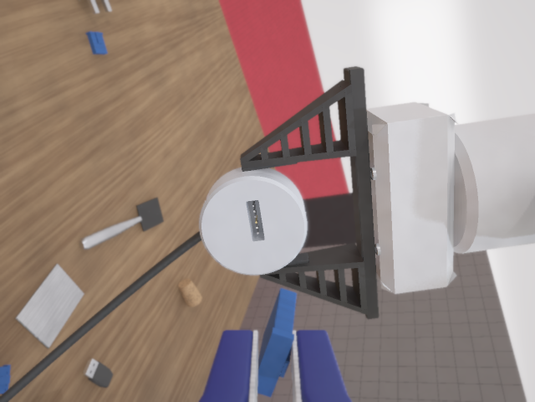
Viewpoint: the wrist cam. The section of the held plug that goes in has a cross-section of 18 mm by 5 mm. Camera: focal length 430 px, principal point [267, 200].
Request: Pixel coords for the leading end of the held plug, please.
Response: [279, 314]

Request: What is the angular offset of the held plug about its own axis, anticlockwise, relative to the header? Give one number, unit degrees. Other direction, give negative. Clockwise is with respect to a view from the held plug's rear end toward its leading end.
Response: -25

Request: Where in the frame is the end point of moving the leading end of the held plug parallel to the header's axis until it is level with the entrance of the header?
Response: [277, 231]

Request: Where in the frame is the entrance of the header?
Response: [255, 221]

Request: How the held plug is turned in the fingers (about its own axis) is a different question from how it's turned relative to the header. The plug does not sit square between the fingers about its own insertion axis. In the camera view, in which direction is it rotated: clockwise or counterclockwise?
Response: Clockwise

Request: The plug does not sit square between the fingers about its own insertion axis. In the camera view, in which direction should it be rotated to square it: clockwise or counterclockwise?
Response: Counterclockwise

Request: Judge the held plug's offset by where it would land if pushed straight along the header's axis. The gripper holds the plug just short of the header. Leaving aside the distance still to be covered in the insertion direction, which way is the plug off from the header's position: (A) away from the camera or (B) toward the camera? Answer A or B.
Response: A

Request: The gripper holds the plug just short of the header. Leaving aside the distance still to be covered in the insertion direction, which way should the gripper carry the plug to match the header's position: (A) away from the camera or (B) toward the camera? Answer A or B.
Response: B

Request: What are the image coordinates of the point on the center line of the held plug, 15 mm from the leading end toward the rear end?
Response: [274, 348]
